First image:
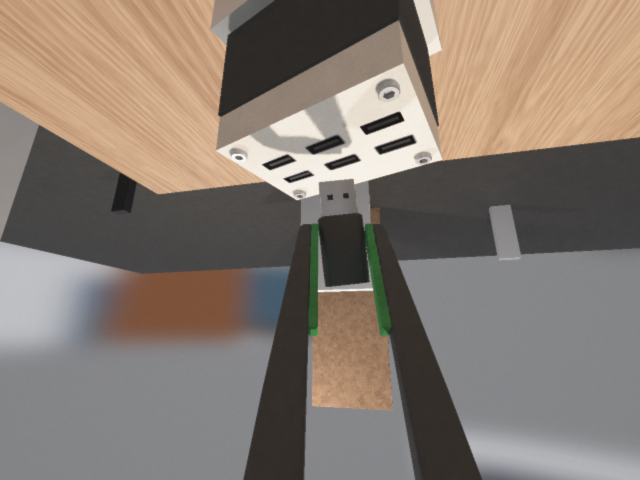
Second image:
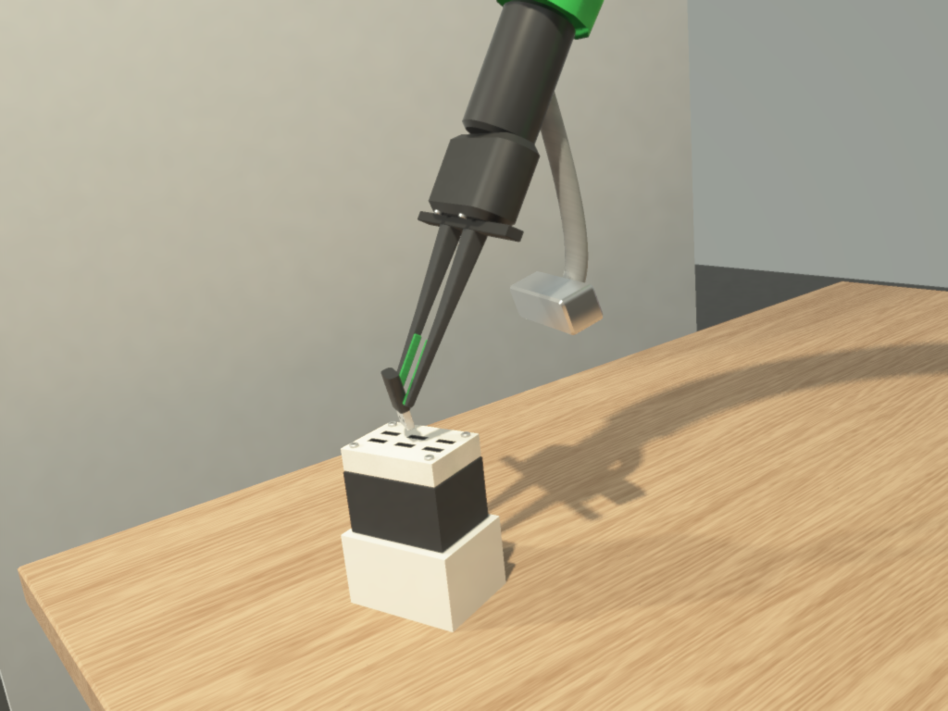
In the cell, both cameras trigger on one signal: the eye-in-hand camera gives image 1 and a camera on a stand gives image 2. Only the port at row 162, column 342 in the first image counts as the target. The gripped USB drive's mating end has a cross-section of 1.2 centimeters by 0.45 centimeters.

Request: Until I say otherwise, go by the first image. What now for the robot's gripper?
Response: Swing the gripped USB drive's tail end 5.1° to the left and 13.7° nearer to the camera, pivoting on its tip. Twist it 32.0° anticlockwise, as seen from its tail end. Shift the gripped USB drive 0.0024 m to the right and 0.0044 m further from the camera. Then push it straight in.
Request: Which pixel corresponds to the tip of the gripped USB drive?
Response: (335, 181)
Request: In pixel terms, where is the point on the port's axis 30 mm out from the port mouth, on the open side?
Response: (344, 240)
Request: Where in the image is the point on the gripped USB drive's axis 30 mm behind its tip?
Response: (345, 269)
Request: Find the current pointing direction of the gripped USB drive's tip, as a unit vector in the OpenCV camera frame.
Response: [-0.11, -0.99, 0.07]
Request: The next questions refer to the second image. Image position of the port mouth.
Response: (404, 445)
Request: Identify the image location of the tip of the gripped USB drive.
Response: (407, 425)
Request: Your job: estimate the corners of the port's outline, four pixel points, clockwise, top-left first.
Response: (393, 445), (398, 442), (416, 444), (410, 448)
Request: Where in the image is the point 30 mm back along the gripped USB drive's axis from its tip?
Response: (392, 380)
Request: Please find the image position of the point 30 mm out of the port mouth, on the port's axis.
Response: (398, 395)
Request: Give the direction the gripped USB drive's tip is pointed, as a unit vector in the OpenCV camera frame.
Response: [0.26, 0.86, 0.45]
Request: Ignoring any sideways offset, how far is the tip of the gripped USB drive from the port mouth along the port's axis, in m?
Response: 0.0101 m
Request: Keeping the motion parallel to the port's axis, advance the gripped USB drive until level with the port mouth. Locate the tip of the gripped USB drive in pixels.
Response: (410, 441)
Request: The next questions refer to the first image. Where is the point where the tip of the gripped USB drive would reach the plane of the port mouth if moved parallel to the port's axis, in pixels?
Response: (335, 155)
